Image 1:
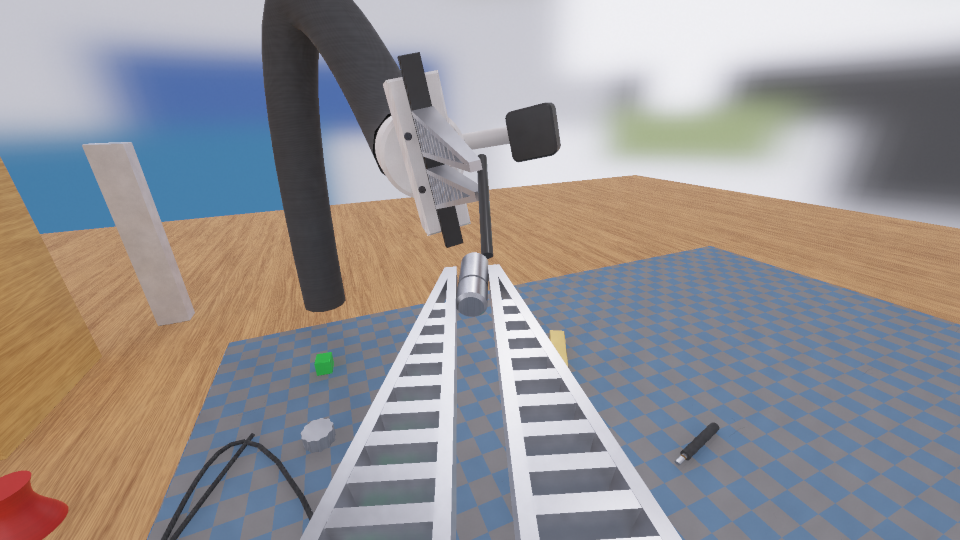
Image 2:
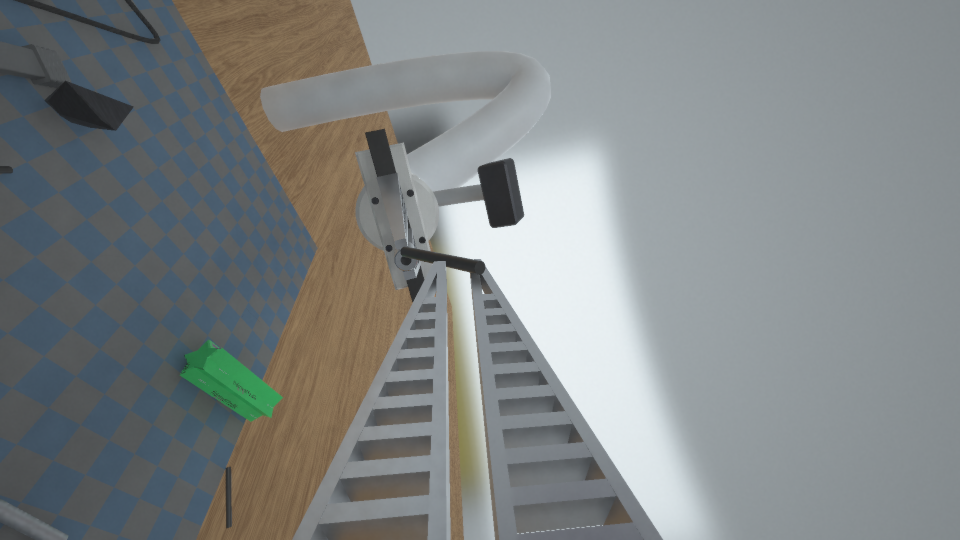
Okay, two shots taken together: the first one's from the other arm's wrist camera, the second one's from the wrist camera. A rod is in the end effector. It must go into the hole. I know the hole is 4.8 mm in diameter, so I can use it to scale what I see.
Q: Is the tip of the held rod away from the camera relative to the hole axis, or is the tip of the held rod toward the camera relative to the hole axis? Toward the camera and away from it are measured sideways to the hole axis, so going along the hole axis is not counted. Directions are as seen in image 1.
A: toward

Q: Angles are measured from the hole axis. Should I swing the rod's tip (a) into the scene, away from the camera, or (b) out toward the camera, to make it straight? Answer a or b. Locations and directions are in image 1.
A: b

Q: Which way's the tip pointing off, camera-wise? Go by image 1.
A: Away from the camera.
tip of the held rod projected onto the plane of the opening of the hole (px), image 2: (404, 250)
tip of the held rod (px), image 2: (405, 251)

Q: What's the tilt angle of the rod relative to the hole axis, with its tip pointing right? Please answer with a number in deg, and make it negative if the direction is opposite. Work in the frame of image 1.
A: 5

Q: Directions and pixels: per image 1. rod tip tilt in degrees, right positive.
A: 5
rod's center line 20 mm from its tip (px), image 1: (484, 212)
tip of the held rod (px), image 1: (487, 255)
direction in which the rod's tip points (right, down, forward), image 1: [0.04, 0.88, -0.48]
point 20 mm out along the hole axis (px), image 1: (477, 236)
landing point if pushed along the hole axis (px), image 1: (487, 262)
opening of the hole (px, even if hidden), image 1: (474, 263)
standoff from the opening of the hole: 4 mm
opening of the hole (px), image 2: (406, 260)

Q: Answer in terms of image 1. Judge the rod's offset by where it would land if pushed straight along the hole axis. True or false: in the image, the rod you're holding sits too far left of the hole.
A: False

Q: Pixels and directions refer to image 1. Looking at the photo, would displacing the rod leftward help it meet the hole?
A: Yes
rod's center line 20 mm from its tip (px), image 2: (430, 257)

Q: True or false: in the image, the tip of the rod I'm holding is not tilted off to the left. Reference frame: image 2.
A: False

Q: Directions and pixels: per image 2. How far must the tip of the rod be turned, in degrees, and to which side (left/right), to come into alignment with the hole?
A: 27 degrees, right
